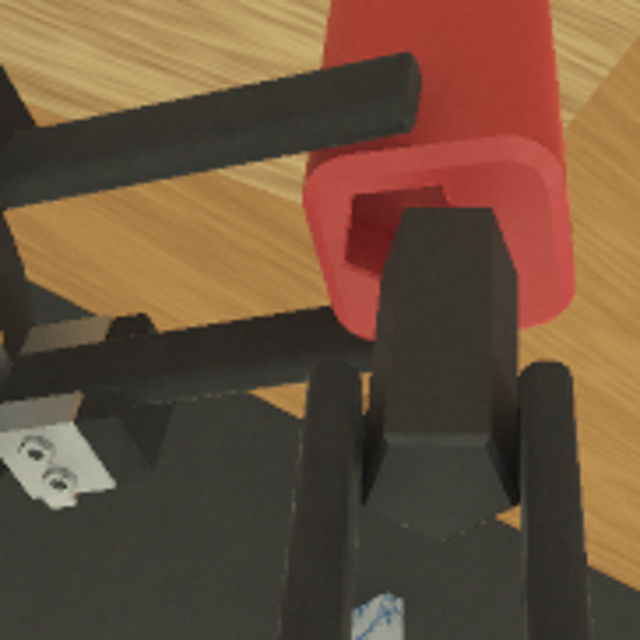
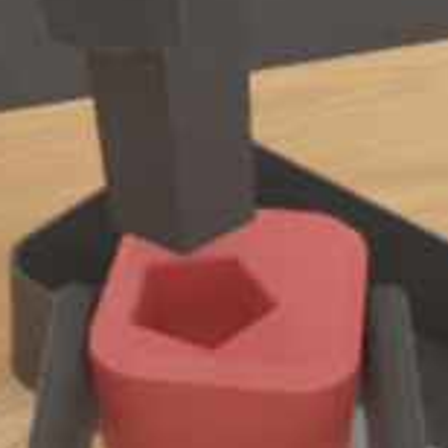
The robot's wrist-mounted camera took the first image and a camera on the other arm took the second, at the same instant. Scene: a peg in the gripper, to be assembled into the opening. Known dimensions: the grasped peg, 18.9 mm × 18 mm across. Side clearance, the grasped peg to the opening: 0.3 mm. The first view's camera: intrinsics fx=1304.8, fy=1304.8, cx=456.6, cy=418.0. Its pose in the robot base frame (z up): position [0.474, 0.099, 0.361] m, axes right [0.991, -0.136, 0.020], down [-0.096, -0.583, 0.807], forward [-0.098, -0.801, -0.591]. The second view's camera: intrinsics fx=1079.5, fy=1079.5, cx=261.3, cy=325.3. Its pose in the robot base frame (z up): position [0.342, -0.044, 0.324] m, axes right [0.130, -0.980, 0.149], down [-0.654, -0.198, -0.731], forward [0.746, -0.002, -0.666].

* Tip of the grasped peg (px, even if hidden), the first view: x=449, y=252
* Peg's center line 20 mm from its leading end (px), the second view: x=171, y=82
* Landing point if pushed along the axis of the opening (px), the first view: x=449, y=216
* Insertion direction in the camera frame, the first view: [0.01, -0.72, 0.69]

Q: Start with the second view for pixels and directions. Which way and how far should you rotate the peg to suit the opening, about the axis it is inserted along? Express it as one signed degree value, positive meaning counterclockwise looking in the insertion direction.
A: +8°

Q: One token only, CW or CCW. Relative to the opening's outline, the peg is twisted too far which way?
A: CW
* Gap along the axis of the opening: 8.1 mm
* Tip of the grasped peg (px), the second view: x=184, y=215

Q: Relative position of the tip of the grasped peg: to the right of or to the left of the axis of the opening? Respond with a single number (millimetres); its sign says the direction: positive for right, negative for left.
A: -1.9

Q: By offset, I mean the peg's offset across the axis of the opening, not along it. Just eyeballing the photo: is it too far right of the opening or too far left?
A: It's too far left.
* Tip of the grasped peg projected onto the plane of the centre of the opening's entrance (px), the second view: x=186, y=263

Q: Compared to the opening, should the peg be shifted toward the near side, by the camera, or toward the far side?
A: Toward the near side, 7.3 mm.
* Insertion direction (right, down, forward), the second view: [-0.01, 0.75, 0.67]
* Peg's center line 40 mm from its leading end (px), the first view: x=439, y=461

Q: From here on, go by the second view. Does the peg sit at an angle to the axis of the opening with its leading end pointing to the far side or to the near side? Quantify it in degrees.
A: 0 degrees
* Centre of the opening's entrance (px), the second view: x=201, y=296
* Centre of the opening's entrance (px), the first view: x=406, y=239
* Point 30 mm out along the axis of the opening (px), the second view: x=195, y=98

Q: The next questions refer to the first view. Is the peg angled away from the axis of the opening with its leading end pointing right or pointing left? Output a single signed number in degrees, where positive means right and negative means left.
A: 1

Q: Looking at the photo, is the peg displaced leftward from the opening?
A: No

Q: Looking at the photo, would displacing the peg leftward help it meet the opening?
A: Yes
